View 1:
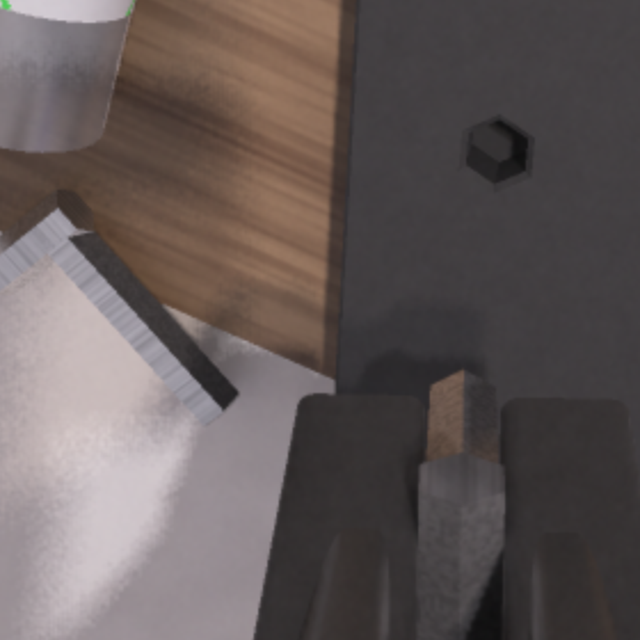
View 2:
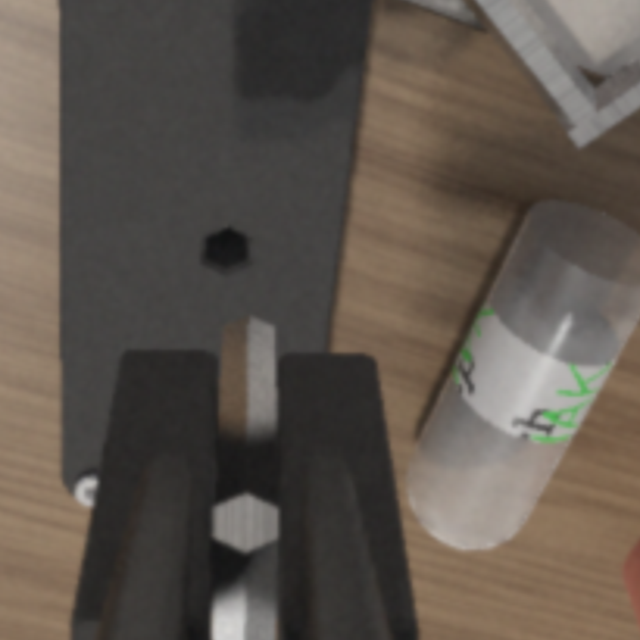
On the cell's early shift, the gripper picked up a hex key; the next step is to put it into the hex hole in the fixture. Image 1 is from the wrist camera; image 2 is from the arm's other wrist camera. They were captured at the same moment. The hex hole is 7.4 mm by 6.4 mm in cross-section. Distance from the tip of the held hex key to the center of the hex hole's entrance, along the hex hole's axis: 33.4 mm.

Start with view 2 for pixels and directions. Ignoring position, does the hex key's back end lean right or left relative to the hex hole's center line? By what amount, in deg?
left, 5 degrees
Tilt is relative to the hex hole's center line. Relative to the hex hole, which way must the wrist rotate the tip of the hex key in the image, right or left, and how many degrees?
Left, 5 degrees
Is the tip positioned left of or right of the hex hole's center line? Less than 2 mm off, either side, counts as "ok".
ok
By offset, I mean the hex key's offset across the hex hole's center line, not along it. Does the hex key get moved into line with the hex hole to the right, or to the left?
left
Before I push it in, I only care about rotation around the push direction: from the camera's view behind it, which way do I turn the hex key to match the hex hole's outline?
Clockwise
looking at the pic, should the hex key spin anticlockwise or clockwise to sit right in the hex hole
clockwise
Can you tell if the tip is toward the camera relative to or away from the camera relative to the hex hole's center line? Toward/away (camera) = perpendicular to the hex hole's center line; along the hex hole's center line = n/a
toward
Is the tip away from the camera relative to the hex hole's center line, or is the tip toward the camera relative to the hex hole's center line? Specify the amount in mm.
toward, 12 mm
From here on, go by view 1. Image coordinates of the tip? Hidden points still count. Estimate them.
[463, 401]
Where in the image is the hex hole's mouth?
[496, 154]
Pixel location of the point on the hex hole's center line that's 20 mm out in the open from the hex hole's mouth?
[480, 222]
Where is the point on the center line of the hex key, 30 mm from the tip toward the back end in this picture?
[459, 609]
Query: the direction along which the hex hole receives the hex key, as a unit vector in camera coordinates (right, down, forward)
[0.11, -0.29, 0.95]
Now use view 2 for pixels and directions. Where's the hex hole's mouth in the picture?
[227, 251]
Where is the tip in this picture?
[248, 336]
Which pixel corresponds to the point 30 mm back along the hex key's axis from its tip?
[245, 546]
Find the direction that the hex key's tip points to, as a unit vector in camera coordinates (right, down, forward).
[0.02, -0.48, 0.88]
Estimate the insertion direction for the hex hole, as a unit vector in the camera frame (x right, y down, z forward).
[-0.06, -0.48, 0.87]
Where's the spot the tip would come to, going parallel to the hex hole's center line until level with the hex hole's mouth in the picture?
[229, 181]
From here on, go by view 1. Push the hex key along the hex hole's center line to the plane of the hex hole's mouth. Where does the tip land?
[492, 255]
